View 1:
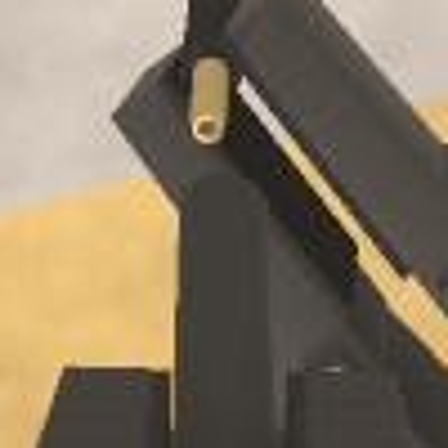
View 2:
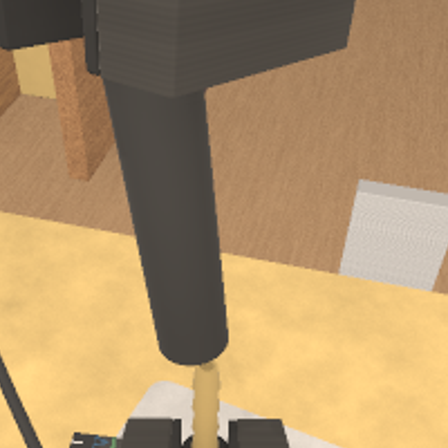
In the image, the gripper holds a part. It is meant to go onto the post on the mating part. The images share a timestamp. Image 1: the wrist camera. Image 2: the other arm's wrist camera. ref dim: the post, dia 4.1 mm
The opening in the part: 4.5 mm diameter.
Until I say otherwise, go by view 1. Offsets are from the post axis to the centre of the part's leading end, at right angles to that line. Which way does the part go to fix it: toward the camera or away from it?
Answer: Toward the camera, 5.0 mm.
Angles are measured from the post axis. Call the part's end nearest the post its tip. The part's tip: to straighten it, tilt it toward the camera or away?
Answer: Away, by 11°.
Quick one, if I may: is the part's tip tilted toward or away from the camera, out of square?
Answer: Toward
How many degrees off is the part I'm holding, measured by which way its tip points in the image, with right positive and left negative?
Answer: -2°
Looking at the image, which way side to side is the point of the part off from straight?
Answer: Left
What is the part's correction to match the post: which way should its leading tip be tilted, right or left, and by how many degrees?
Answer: Right, 2 degrees
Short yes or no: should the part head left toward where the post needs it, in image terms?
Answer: Yes
